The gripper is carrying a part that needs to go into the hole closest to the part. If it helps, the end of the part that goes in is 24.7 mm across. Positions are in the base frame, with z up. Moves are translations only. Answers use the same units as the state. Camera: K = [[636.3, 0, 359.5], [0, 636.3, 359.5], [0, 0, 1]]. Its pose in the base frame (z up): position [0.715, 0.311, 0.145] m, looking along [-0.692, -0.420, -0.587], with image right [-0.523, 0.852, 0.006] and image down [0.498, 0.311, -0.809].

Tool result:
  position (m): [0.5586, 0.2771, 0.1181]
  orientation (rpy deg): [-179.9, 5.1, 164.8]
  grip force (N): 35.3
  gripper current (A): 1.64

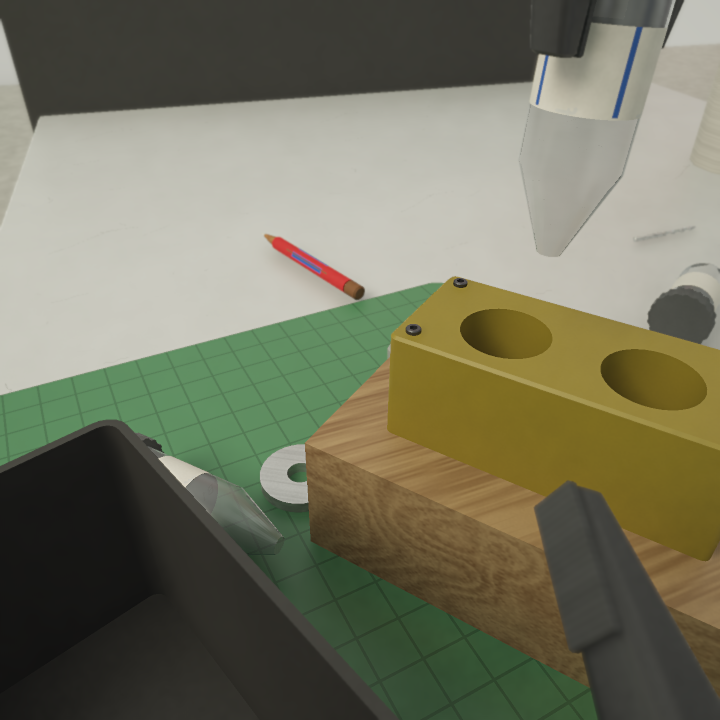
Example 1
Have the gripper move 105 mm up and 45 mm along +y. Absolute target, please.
[0.5586, 0.3221, 0.2231]

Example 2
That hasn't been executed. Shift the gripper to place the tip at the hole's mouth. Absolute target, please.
[0.5555, 0.2687, 0.0887]
